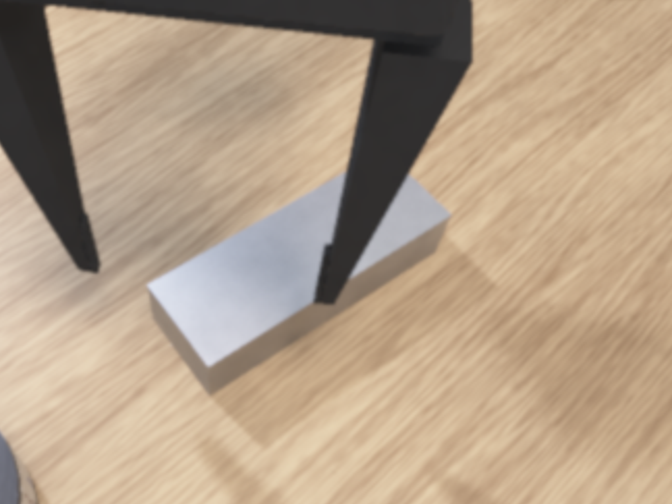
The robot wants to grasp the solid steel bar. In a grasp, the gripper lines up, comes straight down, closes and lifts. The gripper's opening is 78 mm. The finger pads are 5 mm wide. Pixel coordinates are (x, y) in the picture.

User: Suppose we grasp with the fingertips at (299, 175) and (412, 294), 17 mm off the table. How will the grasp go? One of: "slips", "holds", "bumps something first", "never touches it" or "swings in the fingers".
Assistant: swings in the fingers
